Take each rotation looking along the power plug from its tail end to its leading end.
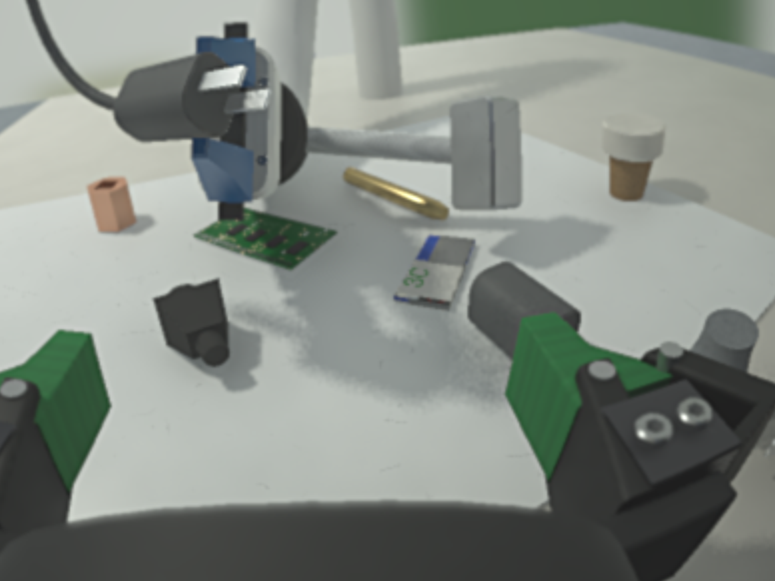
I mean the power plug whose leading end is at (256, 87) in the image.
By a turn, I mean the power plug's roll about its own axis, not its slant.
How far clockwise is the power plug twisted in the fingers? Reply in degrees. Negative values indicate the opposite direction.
-23

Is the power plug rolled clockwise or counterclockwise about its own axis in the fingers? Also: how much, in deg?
Counterclockwise, 23 degrees
